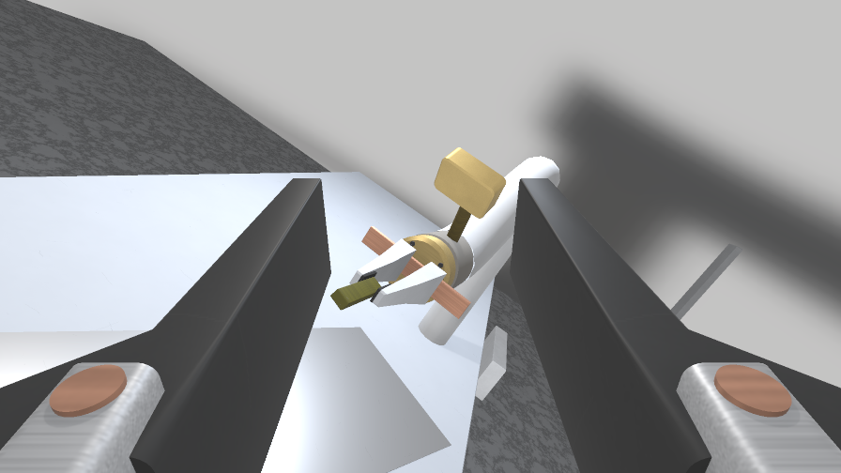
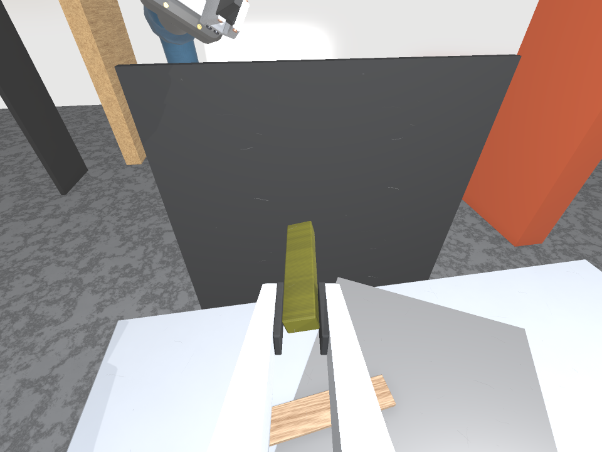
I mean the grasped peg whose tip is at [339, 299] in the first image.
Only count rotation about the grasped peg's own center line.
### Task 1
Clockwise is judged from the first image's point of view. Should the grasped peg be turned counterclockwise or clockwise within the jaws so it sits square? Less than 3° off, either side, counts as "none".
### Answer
counterclockwise

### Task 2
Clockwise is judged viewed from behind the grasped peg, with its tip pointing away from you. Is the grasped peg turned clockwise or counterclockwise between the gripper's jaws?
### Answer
counterclockwise

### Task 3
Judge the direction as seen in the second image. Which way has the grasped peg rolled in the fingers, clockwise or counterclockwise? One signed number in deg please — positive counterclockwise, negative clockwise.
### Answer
15
